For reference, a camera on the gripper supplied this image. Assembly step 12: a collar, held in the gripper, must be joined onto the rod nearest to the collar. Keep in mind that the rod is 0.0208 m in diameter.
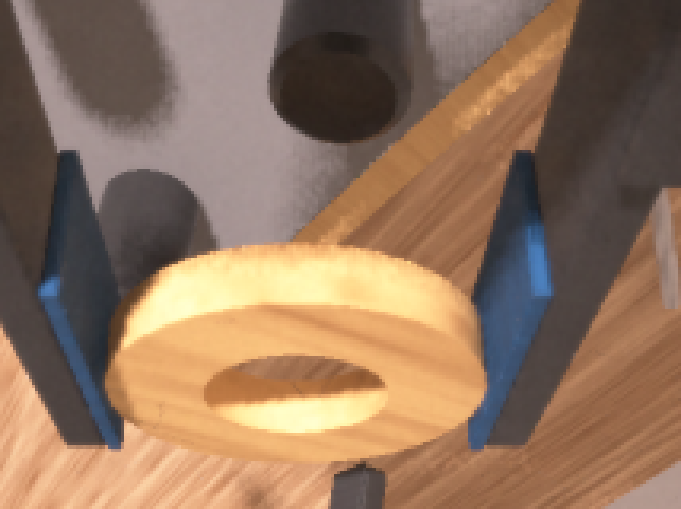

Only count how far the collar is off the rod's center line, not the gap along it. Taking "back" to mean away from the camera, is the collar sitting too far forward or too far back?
too far back
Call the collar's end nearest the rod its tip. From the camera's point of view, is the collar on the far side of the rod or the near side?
The far side
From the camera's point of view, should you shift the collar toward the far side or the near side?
The near side
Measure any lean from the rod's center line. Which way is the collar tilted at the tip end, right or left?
Left
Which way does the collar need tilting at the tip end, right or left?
Right
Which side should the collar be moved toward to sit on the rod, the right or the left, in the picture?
right
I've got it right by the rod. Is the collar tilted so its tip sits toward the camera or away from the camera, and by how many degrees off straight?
Tip toward the camera, 11°
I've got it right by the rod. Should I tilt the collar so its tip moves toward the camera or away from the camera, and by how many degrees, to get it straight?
Tip away from the camera, 11°
